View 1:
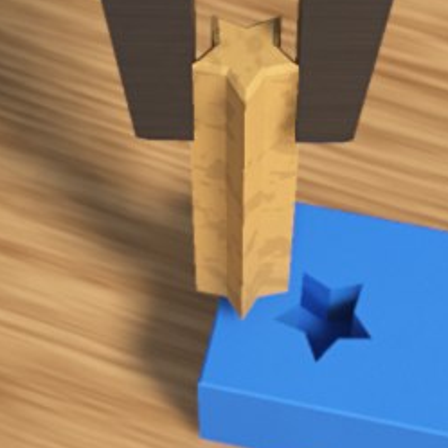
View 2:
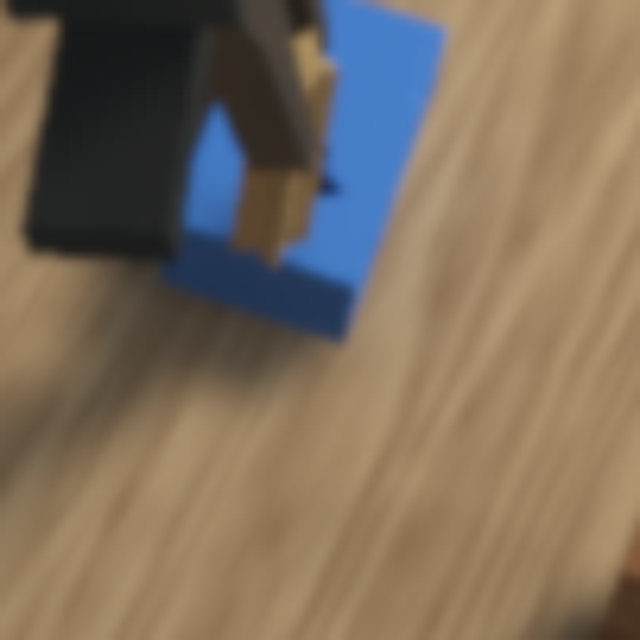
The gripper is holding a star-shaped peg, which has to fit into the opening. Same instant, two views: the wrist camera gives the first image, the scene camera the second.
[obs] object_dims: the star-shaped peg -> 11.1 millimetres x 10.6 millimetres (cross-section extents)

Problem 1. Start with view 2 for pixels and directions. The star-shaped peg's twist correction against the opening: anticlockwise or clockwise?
The twist correction is clockwise.
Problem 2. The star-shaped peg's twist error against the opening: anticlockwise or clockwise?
The twist error is anticlockwise.
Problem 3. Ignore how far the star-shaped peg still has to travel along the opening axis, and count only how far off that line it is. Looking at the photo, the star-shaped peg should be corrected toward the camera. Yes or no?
No
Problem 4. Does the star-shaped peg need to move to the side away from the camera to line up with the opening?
Yes
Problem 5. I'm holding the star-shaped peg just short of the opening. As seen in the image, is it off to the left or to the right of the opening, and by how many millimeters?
To the left, 4 mm
